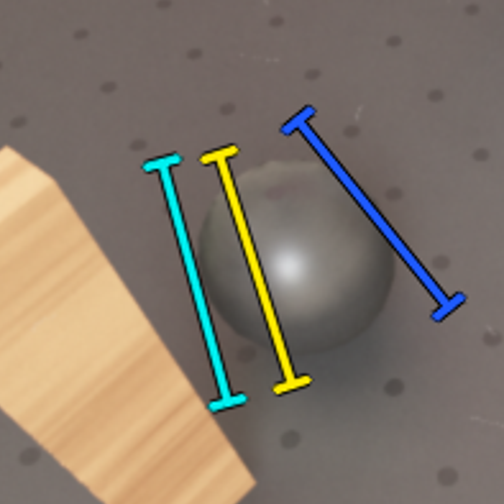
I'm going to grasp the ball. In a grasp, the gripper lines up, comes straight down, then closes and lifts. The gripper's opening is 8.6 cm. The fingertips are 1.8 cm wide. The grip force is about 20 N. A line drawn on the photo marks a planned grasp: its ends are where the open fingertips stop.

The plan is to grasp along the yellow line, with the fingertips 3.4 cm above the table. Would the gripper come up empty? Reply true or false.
false
